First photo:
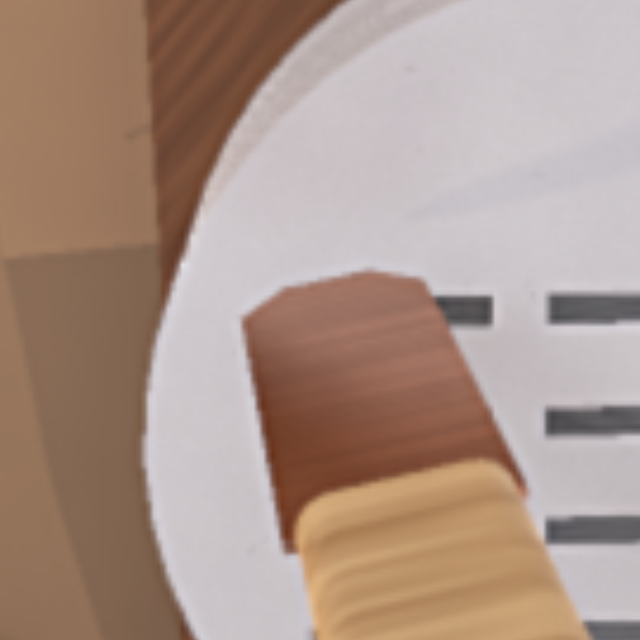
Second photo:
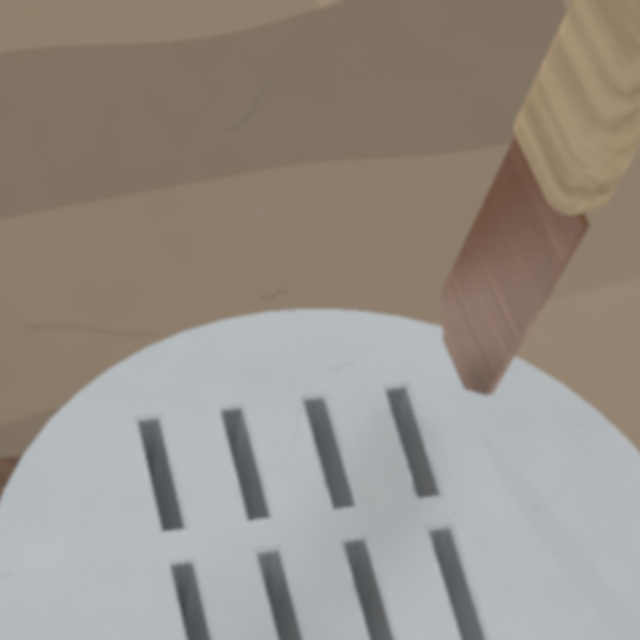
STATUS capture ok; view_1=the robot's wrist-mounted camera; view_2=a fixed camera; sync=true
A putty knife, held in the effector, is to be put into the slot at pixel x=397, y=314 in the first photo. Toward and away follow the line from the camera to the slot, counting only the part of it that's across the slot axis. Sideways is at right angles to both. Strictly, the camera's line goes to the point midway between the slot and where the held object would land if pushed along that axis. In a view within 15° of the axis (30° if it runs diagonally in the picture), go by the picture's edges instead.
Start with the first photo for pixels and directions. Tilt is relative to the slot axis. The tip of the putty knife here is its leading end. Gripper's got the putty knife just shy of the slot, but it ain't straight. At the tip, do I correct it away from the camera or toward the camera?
Toward

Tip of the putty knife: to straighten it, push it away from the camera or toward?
Toward

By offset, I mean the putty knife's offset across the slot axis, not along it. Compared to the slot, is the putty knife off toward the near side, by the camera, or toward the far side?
Toward the near side, 7.7 mm.

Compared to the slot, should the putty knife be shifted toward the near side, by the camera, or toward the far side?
Toward the far side, 7.7 mm.

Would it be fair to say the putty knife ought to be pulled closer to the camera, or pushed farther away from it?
pushed

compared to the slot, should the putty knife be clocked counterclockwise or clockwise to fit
clockwise

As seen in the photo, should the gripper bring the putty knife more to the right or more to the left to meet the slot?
It should bring it more to the right.

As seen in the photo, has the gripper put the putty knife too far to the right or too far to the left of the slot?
It has put it too far to the left.

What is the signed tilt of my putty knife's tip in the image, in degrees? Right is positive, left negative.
-8°
